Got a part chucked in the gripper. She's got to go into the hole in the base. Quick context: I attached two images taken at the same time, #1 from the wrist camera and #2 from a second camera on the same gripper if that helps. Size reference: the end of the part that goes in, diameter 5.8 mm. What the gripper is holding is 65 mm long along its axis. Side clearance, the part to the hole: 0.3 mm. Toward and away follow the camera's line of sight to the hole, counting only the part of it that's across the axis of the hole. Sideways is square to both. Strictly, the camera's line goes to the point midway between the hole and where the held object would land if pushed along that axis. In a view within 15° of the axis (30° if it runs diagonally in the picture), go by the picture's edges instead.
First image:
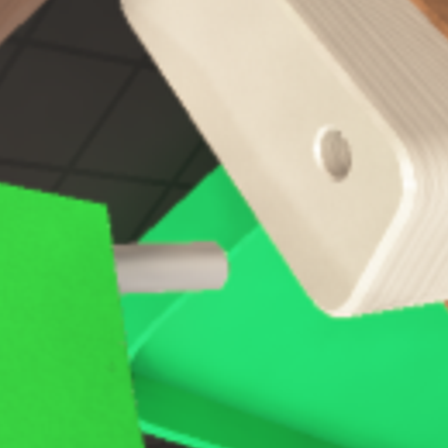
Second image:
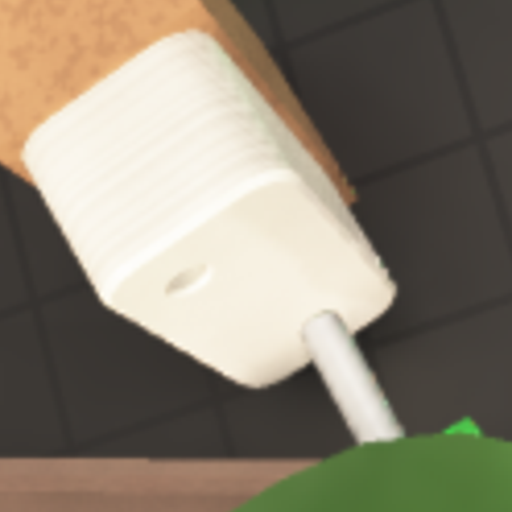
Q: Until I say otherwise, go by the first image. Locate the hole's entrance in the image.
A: x=332, y=153

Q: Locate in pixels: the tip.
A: x=219, y=265

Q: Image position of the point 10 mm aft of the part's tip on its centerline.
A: x=154, y=267

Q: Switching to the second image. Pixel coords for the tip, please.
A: x=316, y=318

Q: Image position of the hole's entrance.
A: x=188, y=281

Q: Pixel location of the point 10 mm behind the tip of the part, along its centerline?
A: x=352, y=385

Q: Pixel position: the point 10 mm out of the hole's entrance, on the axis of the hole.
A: x=224, y=341

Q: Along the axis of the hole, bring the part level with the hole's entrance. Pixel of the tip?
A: x=255, y=216

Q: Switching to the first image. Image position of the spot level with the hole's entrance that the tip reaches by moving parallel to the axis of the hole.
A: x=318, y=251

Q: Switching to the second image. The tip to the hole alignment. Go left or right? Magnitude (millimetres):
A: 12.0 mm left

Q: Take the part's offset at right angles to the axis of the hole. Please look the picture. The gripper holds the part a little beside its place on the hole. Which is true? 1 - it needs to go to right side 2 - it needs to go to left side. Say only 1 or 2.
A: 2

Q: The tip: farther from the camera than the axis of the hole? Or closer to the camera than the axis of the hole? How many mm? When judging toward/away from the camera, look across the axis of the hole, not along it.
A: 7.1 mm closer

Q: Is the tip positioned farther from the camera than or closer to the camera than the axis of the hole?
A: closer

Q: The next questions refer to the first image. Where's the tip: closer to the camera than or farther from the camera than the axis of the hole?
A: farther
